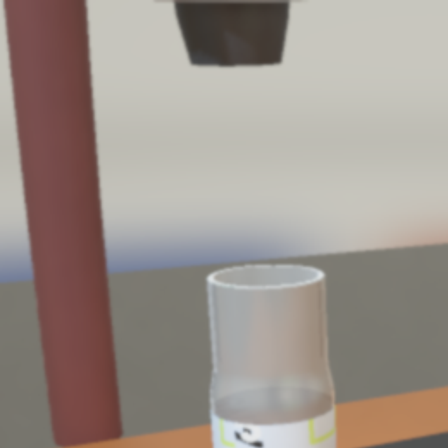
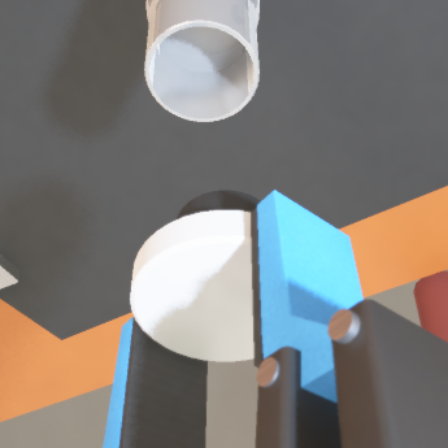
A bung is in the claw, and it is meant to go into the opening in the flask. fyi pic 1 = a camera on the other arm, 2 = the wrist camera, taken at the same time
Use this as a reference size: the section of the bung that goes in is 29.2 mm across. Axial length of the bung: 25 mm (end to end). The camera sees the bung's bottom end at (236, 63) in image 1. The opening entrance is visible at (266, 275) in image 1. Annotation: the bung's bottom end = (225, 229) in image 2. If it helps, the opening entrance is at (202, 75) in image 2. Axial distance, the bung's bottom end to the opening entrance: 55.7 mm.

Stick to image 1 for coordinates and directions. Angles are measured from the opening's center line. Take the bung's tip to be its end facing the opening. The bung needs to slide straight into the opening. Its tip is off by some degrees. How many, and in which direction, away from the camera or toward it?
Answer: 3 degrees, away from the camera.

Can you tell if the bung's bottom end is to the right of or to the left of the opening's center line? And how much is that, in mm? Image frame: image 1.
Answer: Left, 4.8 mm

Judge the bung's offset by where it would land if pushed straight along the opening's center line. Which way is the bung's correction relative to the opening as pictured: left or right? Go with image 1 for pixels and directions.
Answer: Right

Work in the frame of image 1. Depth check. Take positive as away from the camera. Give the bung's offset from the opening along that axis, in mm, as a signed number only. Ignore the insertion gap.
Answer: +5.2

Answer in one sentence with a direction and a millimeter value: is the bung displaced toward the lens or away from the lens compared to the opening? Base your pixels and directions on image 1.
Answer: It is displaced 5.2 mm away from the lens.

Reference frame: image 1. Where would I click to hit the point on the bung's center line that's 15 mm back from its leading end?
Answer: (232, 2)

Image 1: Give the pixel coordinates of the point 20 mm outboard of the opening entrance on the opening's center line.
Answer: (262, 202)

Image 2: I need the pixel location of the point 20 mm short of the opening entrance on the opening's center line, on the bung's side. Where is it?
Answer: (201, 120)

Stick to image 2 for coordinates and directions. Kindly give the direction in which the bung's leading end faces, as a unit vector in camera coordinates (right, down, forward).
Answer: [-0.03, -0.77, 0.64]

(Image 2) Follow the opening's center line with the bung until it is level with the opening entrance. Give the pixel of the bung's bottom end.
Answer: (223, 88)

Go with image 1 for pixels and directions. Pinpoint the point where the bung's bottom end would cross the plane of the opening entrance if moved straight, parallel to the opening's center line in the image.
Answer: (248, 272)

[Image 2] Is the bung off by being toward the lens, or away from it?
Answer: Away from the lens, 4.0 mm.

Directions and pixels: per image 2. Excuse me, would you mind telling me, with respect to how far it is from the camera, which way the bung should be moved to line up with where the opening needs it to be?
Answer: Nearer the camera
